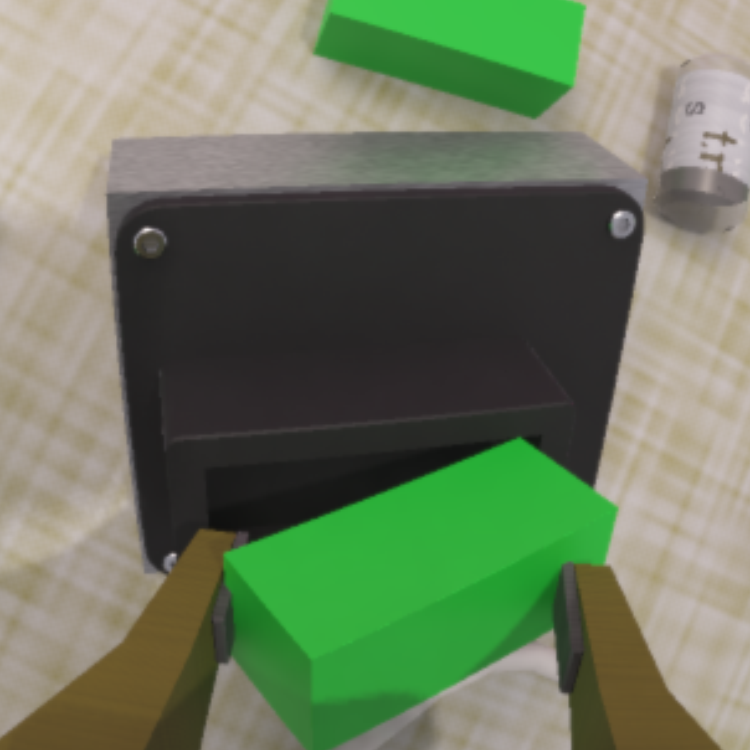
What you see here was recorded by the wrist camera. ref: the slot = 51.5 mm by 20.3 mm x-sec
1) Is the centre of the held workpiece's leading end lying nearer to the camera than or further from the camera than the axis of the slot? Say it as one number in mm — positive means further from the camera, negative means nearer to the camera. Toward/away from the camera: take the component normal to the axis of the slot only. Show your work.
Leading end at (382, 543), slot at (377, 506)
Gap along the axis ≈ 9.5 mm
Pushed straight in, it lands at (367, 503)
Its miss has a component of 6.0 px nearer to the camera
Scale that way ≈ 4.89 px/mm
Offset = 6.0 / 4.89 = 1.2 mm
Answer: -1.2
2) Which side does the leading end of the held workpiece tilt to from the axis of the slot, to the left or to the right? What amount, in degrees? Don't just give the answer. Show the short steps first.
Leading end at (382, 543)
20 mm back along its center line: (471, 626)
If it were straight, that would be at (419, 643)
The difference has a component of 54.5 px to the right
At about 7.7 px/mm, that's 54.5 / 7.7 = 7.1 mm
Its back end leans asin(7.1 / 20) = 21° that way, so its leading end points to the left
Answer: 21 degrees left
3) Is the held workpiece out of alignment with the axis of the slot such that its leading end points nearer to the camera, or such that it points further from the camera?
nearer
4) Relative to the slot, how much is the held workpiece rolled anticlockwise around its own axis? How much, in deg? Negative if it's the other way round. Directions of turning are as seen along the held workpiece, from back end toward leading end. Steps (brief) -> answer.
Across its leading end, its midline runs from (226, 607) to (511, 487)
Matched to the slot, that would run from (227, 607) to (511, 486)
So it's rolled about 0°
Answer: 0
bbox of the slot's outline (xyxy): [204, 434, 542, 572]
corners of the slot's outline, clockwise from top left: (204, 468), (542, 434), (525, 533), (212, 572)
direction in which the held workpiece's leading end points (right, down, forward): [-0.63, -0.37, 0.69]
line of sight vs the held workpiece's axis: 54 degrees
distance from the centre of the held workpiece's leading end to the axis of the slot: 1.8 mm
